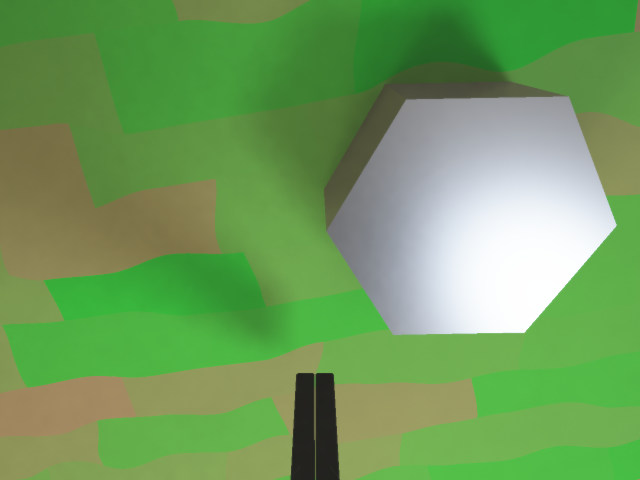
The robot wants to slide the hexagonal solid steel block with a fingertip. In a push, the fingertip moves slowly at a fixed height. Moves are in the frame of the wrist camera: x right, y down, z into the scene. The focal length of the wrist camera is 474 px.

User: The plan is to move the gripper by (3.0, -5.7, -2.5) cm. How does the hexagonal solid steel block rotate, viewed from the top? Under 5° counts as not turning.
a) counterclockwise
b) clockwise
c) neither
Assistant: b

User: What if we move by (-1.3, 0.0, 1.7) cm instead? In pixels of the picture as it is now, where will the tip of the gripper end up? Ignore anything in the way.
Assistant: (277, 381)
